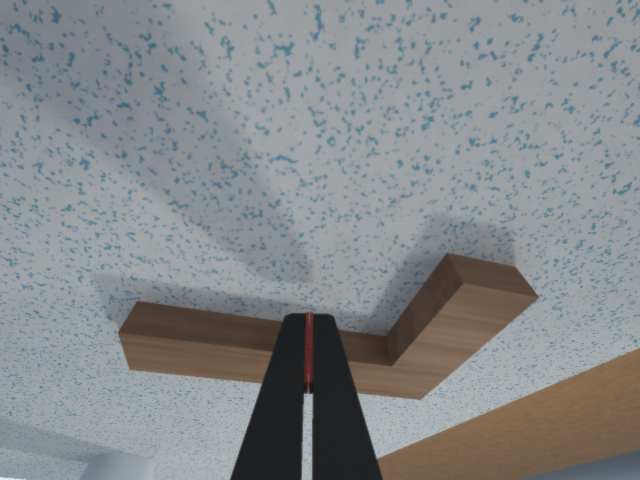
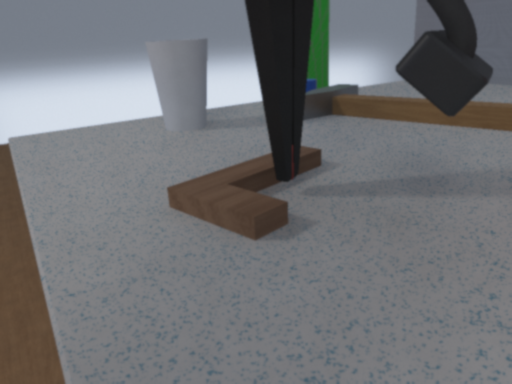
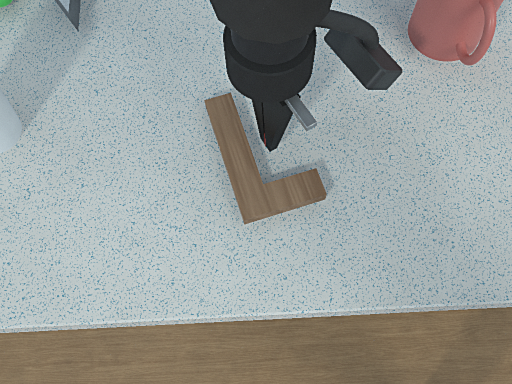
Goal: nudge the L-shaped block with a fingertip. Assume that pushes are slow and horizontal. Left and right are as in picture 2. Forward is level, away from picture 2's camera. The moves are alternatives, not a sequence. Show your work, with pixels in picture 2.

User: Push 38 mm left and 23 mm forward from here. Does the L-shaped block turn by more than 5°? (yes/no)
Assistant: Center of mass: [249, 183]
Path: [287, 178] to [235, 171]
Looking along the push, its line passes 11 mm right of the center of mass.
Pushing on the right turns it counterclockwise.
Answer: yes

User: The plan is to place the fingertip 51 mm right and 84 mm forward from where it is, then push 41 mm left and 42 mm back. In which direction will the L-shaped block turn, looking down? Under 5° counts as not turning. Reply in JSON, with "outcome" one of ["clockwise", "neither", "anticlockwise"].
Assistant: Center of mass: [249, 183]
Path: [338, 145] to [295, 161]
Looking along the push, its line passes 1 mm right of the center of mass.
That leaves almost no lever to turn it.
Answer: {"outcome": "neither"}

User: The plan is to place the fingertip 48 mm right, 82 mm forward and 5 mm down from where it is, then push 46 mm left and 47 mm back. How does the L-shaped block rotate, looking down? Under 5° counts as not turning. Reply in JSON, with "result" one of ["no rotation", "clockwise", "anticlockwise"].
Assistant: Center of mass: [249, 183]
Path: [335, 152] to [287, 170]
Looking along the push, its line passes 1 mm right of the center of mass.
That leaves almost no lever to turn it.
Answer: {"result": "no rotation"}

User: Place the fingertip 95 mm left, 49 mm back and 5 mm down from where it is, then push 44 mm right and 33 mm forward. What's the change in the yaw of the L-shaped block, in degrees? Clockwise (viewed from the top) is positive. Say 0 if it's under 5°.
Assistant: Center of mass: [249, 183]
Path: [137, 220] to [213, 197]
Looking along the push, its line passes 1 mm right of the center of mass.
That leaves almost no lever to turn it.
Answer: 0

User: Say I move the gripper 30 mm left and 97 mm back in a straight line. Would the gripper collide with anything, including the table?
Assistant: Path of the gripper's tip: [287, 178] to [241, 244]
Height above the table: 10 mm to 10 mm
After 36 mm, a finger hits the L-shaped block at [261, 194].
Answer: Yes.
